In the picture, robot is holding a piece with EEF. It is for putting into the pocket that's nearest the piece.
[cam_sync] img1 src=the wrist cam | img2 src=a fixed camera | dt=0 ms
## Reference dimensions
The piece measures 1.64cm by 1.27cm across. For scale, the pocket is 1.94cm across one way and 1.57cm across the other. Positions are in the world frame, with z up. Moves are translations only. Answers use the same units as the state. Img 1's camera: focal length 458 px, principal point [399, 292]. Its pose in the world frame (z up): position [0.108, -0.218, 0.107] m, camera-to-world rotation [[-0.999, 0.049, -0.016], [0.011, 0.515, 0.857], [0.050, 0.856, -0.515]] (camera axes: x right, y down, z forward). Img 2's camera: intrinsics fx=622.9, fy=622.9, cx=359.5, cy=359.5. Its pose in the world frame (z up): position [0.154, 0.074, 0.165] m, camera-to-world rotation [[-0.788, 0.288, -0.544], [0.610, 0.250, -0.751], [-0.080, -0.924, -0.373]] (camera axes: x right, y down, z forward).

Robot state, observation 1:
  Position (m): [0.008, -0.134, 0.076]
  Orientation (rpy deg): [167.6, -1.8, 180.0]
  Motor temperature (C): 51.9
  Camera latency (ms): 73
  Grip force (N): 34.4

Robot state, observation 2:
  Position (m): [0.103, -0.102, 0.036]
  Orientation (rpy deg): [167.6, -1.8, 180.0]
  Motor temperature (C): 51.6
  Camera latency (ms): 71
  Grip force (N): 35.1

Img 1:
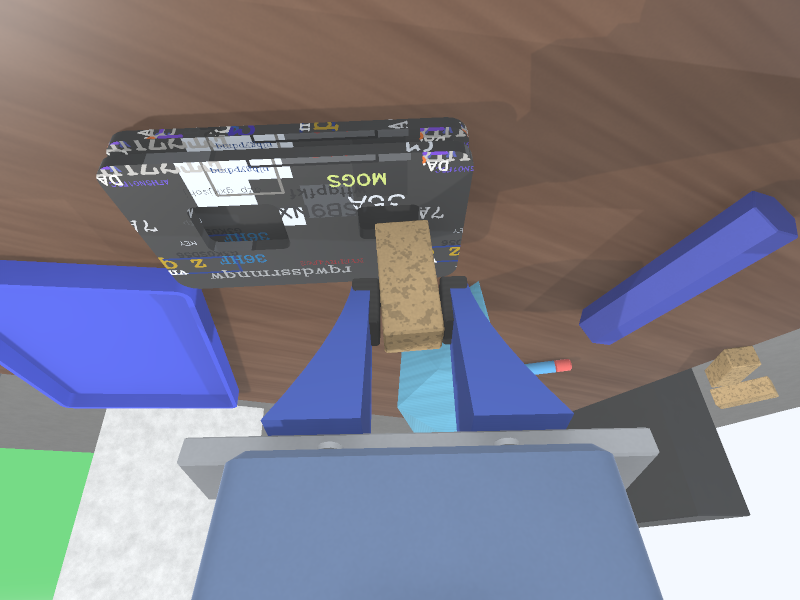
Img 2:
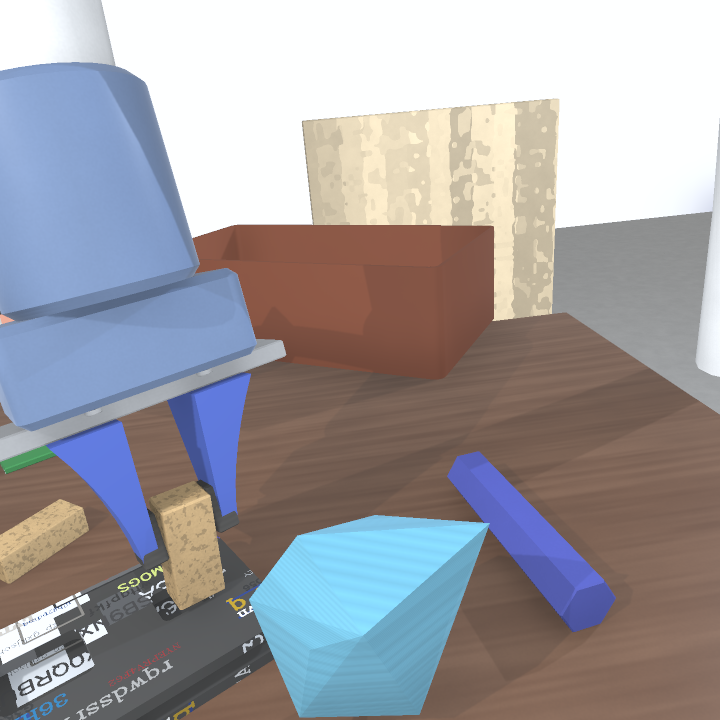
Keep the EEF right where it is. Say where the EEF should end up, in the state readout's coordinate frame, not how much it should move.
[0.103, -0.102, 0.036]
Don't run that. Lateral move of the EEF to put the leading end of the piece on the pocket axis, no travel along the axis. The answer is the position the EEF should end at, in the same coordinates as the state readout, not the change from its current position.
[0.107, -0.105, 0.036]
